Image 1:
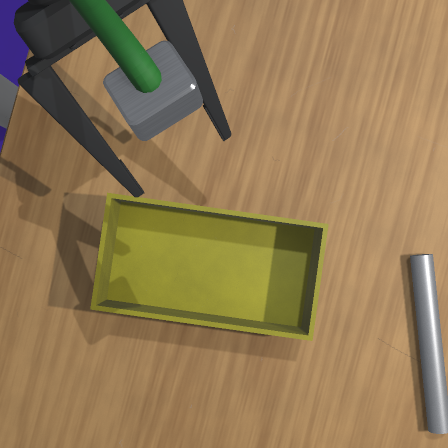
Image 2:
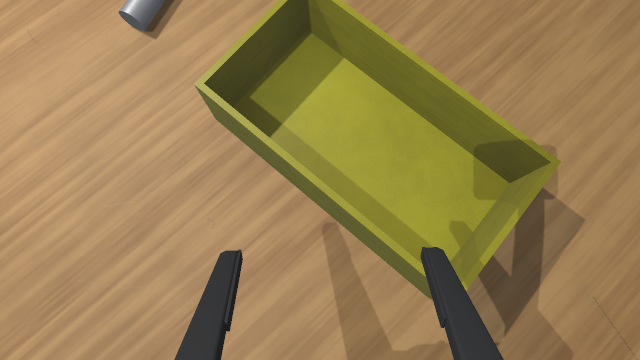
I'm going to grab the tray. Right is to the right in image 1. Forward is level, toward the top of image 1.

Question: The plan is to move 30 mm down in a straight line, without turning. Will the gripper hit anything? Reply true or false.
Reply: false
